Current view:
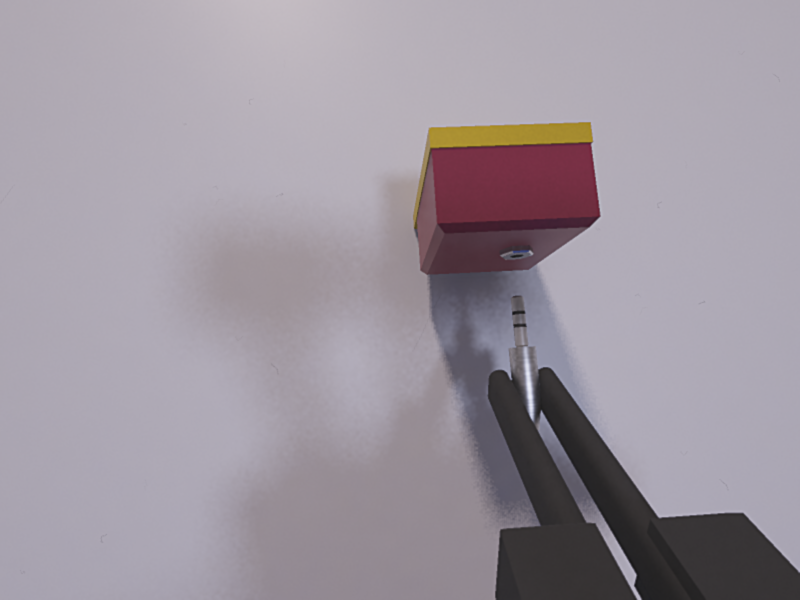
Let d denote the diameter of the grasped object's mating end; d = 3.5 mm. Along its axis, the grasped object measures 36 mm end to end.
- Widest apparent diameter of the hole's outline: 14 px
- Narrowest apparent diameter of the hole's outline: 3 px
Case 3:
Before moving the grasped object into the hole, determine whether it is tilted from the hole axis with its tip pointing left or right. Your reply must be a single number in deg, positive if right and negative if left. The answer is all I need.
0
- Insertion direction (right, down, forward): [-0.06, -0.99, 0.15]
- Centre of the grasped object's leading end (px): (517, 296)
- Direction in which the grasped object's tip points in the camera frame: [-0.06, -0.99, 0.15]
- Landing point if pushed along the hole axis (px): (513, 254)
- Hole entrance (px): (516, 255)
